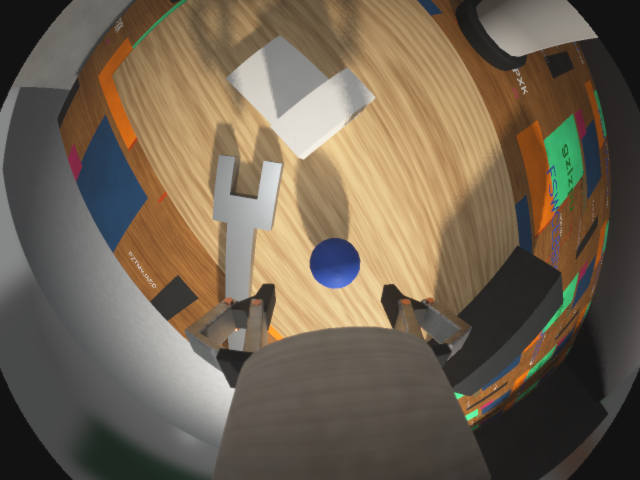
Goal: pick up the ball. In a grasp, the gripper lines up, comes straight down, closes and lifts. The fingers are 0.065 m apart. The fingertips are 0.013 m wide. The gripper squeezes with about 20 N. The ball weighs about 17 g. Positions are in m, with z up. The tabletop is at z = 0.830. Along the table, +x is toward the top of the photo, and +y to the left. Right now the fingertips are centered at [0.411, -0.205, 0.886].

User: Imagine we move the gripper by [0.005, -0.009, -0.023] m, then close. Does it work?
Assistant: No.

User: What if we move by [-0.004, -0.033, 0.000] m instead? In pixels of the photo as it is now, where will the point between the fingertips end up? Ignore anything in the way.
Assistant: [382, 296]

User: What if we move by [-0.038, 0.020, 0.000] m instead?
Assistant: [299, 337]

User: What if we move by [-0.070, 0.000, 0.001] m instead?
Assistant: [327, 364]
